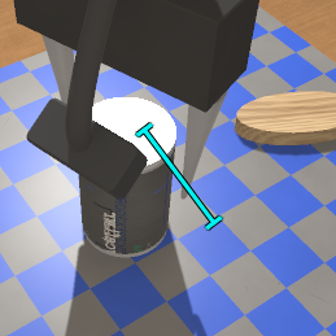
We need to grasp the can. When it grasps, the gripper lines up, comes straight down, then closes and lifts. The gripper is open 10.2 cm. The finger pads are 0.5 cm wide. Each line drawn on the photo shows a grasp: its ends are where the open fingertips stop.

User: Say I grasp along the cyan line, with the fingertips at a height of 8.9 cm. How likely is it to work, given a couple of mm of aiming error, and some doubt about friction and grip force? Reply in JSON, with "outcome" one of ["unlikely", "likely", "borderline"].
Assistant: {"outcome": "unlikely"}
